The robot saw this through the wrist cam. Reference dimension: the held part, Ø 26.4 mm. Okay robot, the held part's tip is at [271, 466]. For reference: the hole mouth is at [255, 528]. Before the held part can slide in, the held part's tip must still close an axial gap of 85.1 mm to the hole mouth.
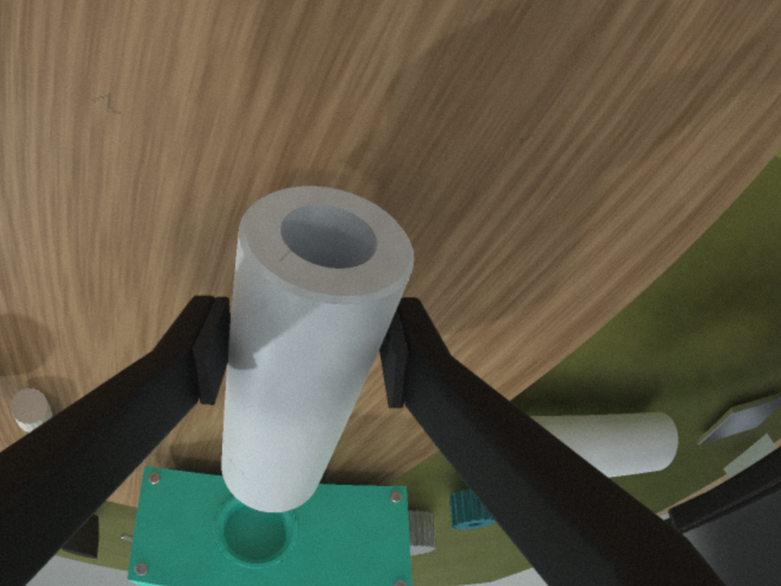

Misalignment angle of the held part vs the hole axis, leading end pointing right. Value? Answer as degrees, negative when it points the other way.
-2.7

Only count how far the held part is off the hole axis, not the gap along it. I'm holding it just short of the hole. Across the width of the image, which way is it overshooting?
To the right.

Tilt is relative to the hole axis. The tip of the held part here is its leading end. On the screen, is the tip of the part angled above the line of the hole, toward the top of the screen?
No
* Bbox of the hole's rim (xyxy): [222, 498, 287, 559]
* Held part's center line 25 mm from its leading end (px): [282, 422]
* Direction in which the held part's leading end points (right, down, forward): [-0.20, 0.75, 0.63]
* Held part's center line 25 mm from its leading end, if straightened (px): [276, 432]
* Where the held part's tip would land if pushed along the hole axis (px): [262, 528]
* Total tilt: 6.6°
